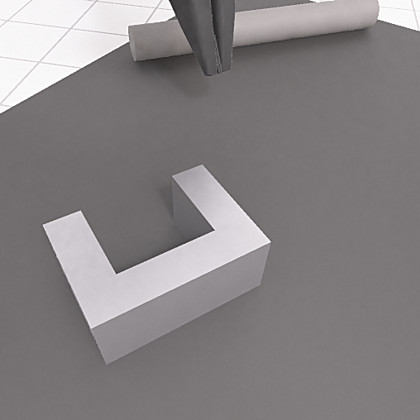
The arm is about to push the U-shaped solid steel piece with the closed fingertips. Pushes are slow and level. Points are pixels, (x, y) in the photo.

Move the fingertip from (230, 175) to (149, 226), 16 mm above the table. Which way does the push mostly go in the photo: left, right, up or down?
left

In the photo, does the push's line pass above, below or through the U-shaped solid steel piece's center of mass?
Above it

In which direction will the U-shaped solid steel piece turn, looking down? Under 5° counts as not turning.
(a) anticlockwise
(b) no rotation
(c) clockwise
a
